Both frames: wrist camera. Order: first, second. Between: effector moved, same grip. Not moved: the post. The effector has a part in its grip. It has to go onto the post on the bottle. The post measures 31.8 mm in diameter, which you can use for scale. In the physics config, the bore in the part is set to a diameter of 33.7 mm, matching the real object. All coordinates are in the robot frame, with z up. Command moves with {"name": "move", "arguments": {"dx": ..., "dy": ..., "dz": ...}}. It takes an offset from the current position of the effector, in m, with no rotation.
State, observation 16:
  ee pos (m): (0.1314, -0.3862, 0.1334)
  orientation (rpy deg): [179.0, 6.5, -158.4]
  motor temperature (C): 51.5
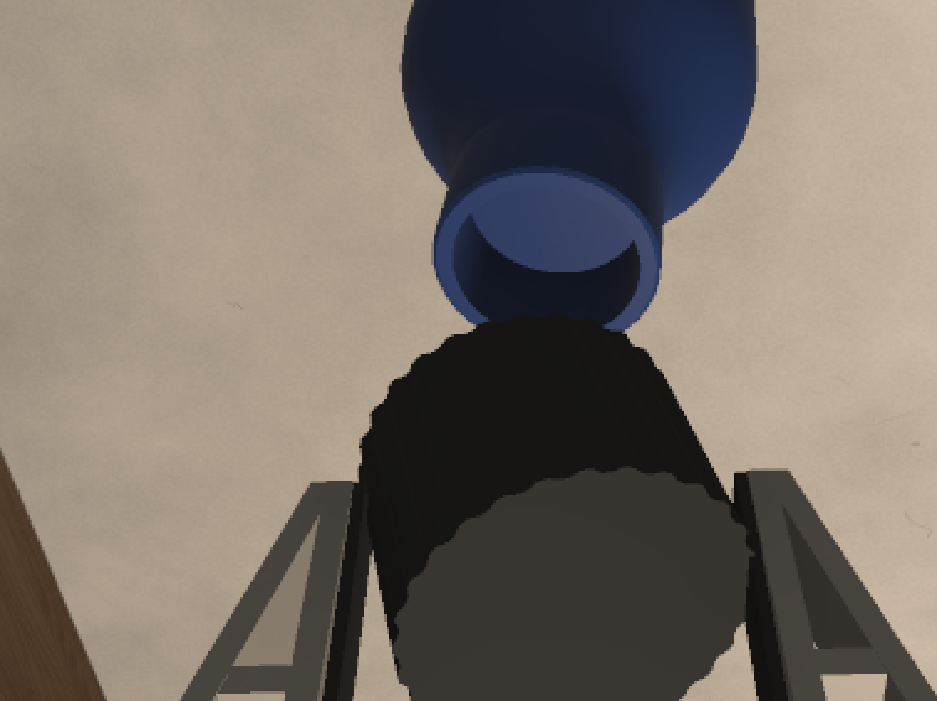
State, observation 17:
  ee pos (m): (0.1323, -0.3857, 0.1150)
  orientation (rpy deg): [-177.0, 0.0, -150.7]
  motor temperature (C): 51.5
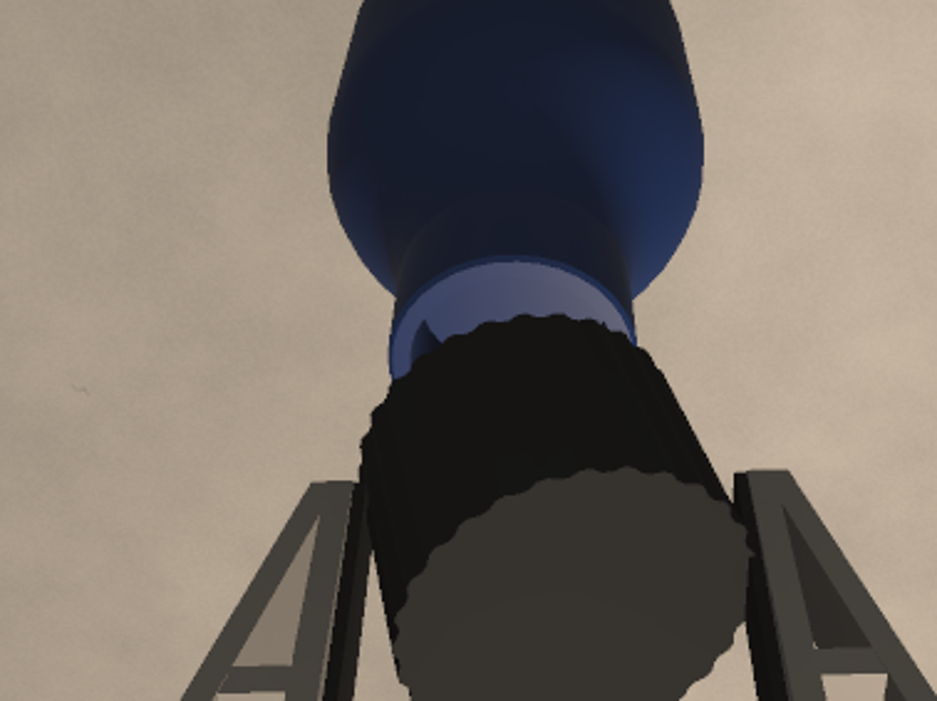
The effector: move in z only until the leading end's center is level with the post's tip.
{"name": "move", "arguments": {"dx": 0.0000, "dy": 0.0000, "dz": -0.0180}}
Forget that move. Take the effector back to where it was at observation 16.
{"name": "move", "arguments": {"dx": -0.0009, "dy": -0.0005, "dz": 0.0184}}
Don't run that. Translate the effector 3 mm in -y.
{"name": "move", "arguments": {"dx": 0.0000, "dy": -0.0030, "dz": 0.0000}}
